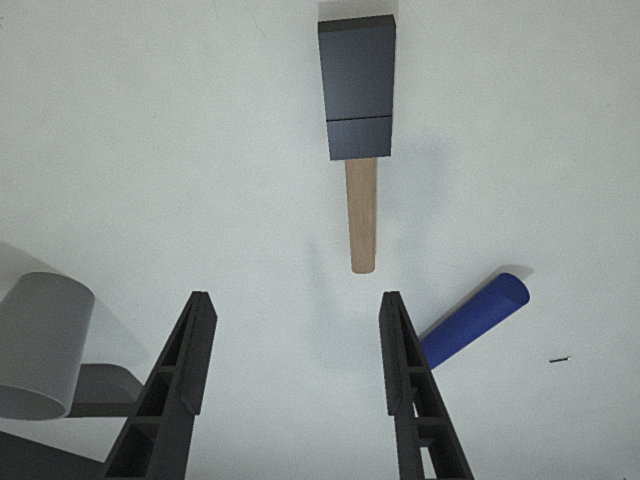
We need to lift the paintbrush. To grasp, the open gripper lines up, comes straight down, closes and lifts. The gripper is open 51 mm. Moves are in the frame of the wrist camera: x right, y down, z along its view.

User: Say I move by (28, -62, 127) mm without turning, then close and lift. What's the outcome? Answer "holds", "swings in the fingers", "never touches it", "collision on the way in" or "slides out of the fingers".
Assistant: holds

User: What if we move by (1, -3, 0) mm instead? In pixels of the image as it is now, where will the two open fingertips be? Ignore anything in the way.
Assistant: (216, 294) and (383, 294)

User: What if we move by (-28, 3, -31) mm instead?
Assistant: (55, 338) and (277, 339)
